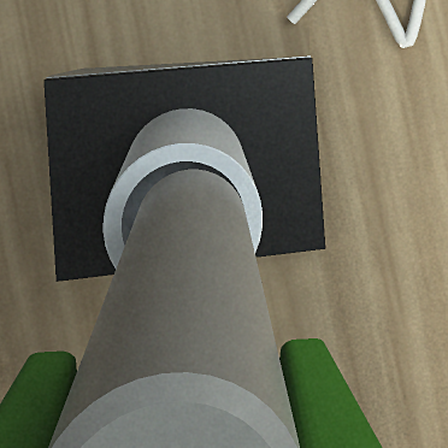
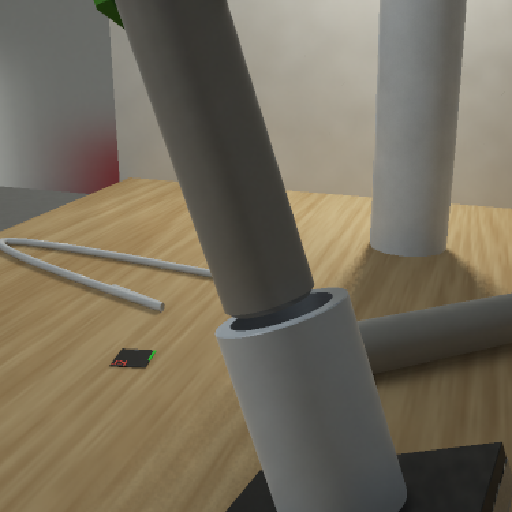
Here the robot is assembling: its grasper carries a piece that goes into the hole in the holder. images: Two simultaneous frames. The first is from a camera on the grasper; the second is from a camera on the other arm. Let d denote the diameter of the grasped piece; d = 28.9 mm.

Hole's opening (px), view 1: (184, 222)
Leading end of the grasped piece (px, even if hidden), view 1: (191, 222)
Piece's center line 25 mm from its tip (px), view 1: (189, 250)
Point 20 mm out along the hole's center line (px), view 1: (183, 246)
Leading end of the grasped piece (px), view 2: (271, 303)
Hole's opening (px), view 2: (281, 310)
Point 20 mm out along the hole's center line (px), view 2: (261, 248)
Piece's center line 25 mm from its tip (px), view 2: (245, 225)
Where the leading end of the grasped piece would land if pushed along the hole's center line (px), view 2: (274, 312)
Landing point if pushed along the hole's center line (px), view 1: (191, 219)

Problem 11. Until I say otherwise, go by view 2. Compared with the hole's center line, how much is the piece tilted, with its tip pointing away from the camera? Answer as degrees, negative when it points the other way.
2

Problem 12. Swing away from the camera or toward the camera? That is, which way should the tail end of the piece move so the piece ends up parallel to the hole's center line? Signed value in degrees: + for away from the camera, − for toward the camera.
2

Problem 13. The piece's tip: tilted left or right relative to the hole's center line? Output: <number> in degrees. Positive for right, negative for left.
0

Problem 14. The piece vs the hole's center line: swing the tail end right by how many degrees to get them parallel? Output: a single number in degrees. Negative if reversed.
0

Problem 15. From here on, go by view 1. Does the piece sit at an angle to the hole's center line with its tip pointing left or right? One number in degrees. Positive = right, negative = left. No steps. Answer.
1
